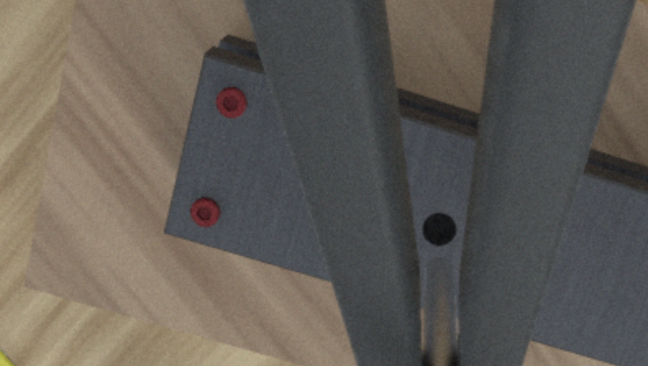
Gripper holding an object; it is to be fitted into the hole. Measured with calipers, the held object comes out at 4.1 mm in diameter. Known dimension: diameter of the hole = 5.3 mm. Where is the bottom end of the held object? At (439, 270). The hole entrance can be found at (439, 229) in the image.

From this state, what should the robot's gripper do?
It's lined up and straight, so guide it straight in.
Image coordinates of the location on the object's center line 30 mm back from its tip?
(439, 351)
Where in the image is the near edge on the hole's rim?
(439, 212)
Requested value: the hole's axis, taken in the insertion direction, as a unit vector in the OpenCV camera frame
[0.00, -0.40, 0.92]
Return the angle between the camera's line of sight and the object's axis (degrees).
18.2°
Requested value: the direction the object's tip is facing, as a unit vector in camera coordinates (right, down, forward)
[0.00, -0.39, 0.92]
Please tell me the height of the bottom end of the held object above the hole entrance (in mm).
18.2 mm
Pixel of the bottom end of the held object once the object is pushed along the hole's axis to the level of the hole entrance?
(439, 232)
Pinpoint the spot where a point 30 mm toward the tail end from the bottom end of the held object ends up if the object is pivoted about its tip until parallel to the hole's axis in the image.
(440, 352)
